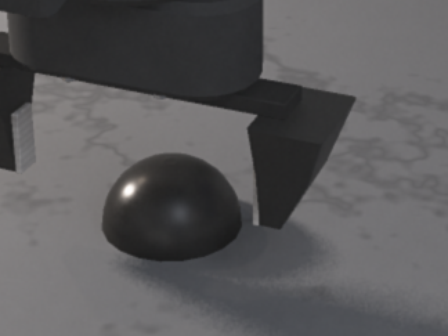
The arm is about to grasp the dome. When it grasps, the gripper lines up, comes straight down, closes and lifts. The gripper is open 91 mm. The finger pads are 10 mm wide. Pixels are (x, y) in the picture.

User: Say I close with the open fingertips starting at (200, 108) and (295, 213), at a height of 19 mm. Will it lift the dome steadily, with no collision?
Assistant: No.
